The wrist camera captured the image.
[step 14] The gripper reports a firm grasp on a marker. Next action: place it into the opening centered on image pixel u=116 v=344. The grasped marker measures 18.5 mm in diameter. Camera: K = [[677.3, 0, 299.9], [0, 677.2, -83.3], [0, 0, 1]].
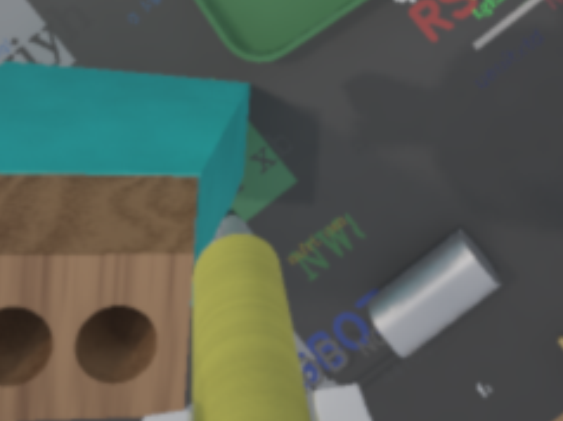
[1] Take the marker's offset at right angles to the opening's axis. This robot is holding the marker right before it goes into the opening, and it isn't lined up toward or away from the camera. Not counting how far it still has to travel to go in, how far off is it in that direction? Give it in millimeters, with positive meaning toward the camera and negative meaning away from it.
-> +35 mm

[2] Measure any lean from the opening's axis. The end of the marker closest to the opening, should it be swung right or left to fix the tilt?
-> It should be swung right.

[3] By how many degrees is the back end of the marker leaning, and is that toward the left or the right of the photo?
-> 2°, toward the right.

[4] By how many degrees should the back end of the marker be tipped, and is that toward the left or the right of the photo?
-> 2°, toward the left.

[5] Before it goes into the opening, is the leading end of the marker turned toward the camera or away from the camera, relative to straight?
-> toward

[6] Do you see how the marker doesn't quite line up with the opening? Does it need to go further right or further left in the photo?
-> It needs to go further left.
